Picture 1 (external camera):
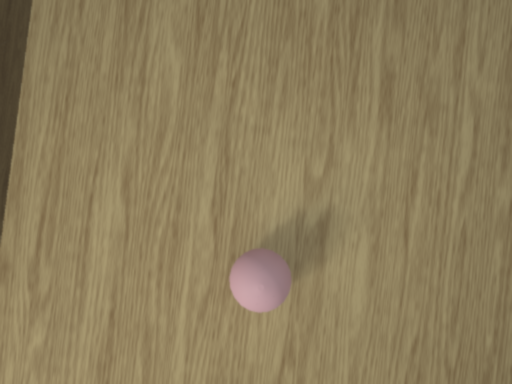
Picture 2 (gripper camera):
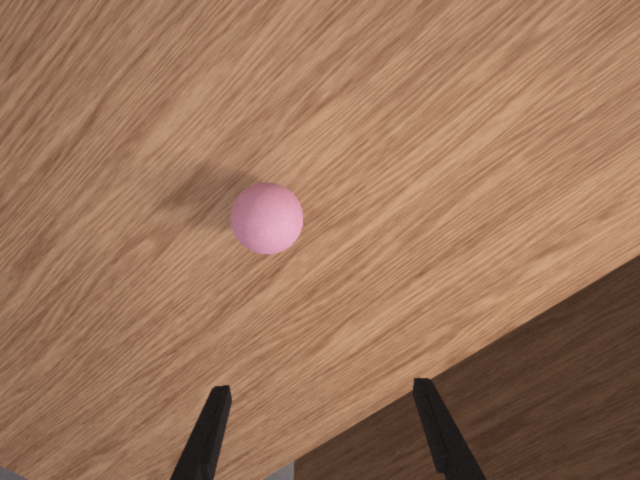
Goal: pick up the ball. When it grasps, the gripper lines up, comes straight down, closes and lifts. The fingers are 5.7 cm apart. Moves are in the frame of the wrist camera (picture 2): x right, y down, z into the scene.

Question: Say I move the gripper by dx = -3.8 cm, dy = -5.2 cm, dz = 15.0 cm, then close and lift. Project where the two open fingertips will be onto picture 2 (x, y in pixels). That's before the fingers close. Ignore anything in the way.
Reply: [228, 233] and [307, 231]

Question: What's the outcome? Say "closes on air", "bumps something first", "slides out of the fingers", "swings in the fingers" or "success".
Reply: success

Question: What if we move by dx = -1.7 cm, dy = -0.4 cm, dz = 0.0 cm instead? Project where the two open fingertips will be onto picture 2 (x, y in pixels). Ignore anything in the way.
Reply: [175, 377] and [357, 371]

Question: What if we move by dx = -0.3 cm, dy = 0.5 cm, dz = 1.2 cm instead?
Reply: [231, 392] and [395, 386]

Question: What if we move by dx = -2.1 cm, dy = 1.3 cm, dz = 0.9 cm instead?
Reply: [174, 419] and [343, 412]

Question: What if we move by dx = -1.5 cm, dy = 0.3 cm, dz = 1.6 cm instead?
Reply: [199, 381] and [359, 375]
